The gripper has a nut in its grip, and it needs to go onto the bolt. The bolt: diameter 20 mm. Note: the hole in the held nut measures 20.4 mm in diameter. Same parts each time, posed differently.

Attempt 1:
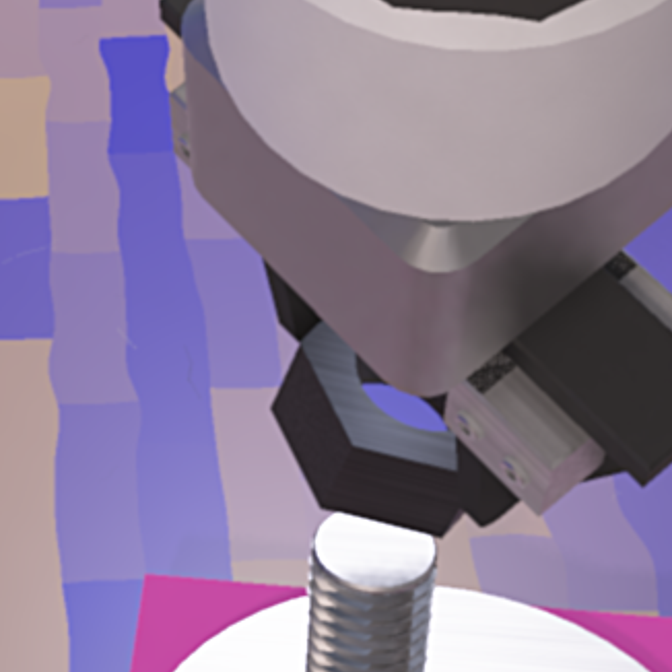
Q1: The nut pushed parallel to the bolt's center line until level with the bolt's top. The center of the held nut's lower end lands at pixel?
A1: [379, 532]
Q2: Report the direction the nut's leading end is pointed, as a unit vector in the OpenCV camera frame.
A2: [-0.17, 0.61, 0.77]
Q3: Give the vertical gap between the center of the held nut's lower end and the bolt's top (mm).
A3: 19.2 mm

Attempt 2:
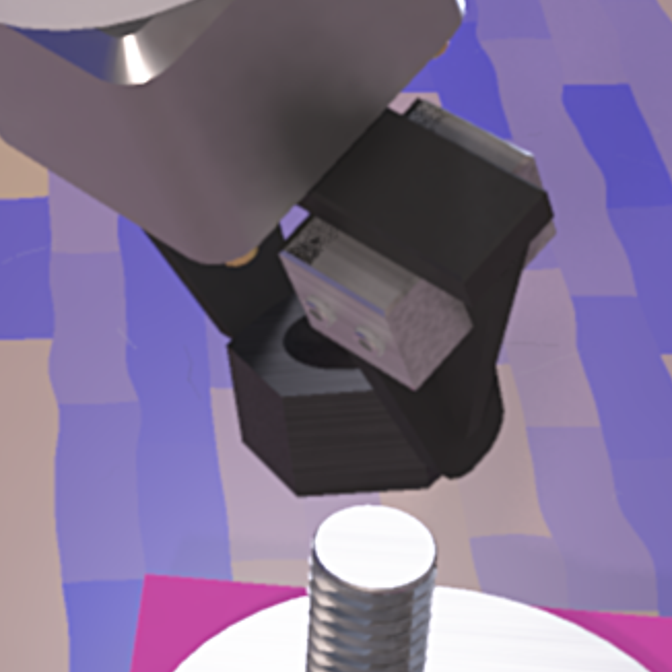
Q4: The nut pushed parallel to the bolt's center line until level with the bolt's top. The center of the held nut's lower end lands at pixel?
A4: [356, 570]
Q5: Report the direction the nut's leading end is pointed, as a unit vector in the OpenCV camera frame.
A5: [0.19, 0.87, 0.45]
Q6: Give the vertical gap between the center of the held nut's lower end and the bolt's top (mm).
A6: 27.2 mm

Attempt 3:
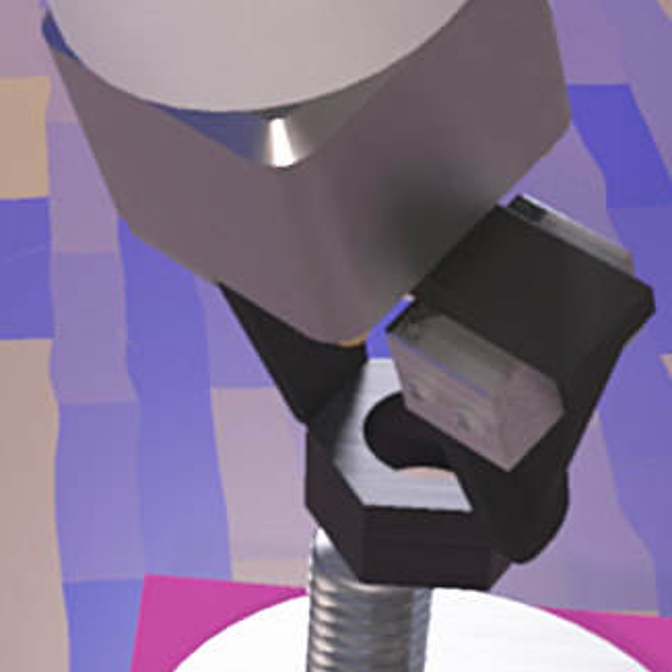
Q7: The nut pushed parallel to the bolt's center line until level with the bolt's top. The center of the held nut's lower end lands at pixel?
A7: [422, 548]
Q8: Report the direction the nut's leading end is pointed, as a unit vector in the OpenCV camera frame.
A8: [0.07, 0.77, 0.63]
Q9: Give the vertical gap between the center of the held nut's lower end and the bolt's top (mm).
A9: 7.1 mm

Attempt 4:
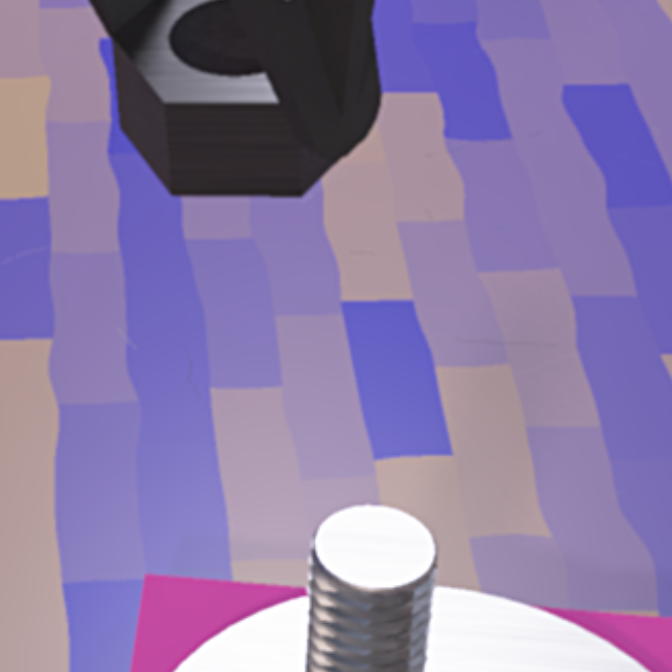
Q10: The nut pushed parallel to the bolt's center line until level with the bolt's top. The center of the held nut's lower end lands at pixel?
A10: [233, 450]
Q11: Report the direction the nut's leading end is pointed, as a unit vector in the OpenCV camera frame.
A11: [0.11, 0.75, 0.65]
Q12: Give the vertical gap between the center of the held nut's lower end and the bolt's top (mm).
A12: 62.3 mm
